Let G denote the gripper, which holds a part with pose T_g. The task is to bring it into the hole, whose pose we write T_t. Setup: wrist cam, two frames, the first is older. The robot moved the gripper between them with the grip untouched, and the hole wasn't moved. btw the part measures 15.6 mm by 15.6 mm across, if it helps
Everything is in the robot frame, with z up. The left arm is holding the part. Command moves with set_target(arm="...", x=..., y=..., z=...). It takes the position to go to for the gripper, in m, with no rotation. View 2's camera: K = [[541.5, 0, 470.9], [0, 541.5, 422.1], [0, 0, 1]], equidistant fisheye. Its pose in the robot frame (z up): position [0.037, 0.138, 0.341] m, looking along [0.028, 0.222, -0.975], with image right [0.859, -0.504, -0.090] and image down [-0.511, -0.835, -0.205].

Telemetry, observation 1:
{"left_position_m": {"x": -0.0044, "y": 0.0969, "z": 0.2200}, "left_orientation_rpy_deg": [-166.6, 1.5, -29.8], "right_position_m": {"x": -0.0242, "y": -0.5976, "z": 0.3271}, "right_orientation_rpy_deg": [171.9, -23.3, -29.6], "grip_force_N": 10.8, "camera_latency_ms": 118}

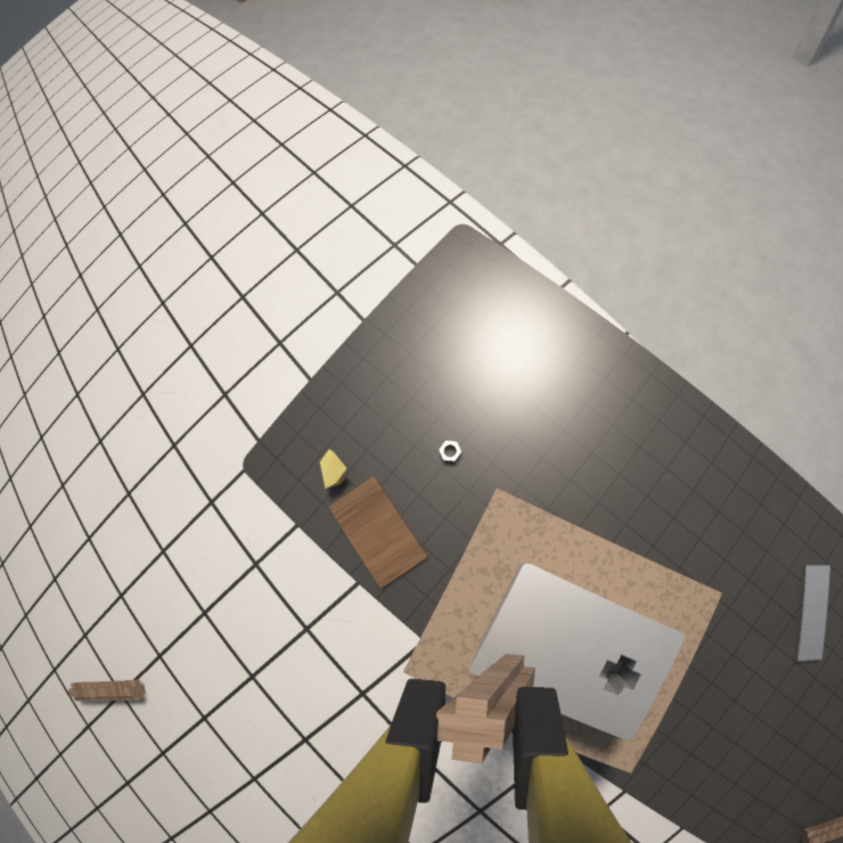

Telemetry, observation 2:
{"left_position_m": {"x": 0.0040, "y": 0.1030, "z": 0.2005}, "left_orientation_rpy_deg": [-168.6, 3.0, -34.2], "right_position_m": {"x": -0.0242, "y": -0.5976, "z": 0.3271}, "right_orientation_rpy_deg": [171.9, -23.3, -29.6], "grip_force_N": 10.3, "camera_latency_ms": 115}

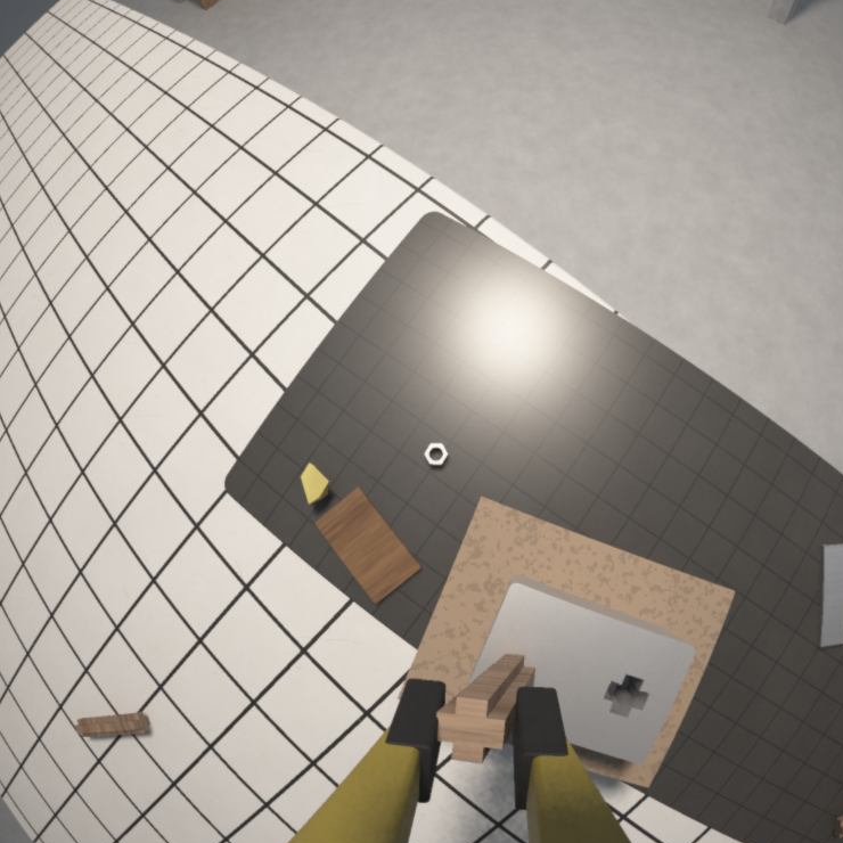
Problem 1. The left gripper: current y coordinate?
0.1030
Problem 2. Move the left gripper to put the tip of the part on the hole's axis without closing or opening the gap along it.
set_target(arm="left", x=0.0351, y=0.0724, z=0.2005)
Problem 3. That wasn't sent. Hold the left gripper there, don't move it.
set_target(arm="left", x=0.0040, y=0.1030, z=0.2005)
